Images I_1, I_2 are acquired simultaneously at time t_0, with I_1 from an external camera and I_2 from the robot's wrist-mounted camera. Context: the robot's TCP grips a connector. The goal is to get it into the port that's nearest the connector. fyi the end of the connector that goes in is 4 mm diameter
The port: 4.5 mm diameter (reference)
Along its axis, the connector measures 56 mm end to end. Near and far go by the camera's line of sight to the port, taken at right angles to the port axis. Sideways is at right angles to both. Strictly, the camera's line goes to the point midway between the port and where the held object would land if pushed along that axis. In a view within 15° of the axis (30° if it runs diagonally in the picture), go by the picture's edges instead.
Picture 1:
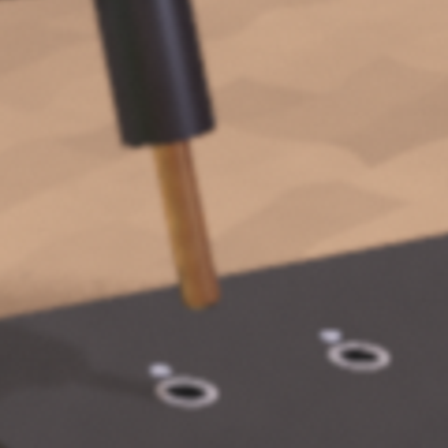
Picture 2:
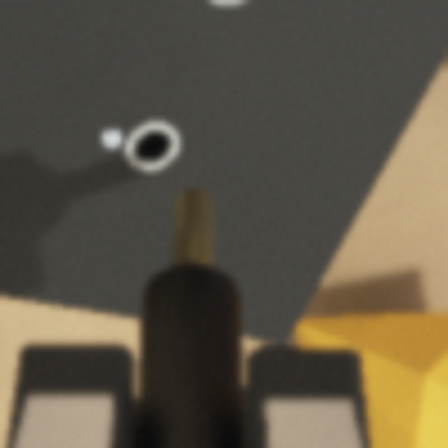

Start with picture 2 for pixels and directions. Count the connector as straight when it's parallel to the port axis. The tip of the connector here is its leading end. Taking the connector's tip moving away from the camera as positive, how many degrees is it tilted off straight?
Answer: 7°
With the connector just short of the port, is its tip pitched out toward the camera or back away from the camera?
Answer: Back away from the camera
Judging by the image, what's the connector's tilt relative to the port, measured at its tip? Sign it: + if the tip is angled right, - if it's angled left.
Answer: 15°
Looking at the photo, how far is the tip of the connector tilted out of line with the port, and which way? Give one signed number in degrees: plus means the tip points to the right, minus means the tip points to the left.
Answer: 15°
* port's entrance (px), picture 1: (186, 392)
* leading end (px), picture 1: (202, 306)
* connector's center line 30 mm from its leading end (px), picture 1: (146, 21)
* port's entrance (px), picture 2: (152, 146)
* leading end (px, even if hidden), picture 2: (193, 199)
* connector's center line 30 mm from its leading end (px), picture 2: (190, 383)
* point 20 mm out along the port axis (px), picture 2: (202, 248)
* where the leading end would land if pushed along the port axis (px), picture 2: (168, 149)
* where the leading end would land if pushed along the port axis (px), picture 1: (197, 399)
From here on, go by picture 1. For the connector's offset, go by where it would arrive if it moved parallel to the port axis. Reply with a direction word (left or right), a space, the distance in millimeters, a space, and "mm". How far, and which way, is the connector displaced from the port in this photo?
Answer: right 1.2 mm
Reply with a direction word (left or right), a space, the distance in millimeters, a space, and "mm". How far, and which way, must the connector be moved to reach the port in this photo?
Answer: left 1.2 mm
